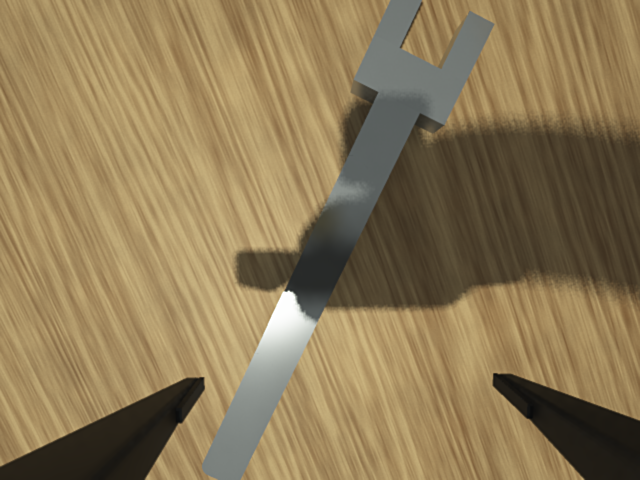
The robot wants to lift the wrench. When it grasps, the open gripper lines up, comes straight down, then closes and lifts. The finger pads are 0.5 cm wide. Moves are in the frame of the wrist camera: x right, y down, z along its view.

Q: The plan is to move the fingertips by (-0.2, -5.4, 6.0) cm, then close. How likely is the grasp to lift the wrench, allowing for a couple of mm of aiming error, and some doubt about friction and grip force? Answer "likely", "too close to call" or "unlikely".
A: too close to call

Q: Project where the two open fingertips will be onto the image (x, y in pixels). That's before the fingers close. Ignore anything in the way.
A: (246, 232) and (420, 231)

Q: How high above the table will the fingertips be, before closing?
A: 0.7 cm
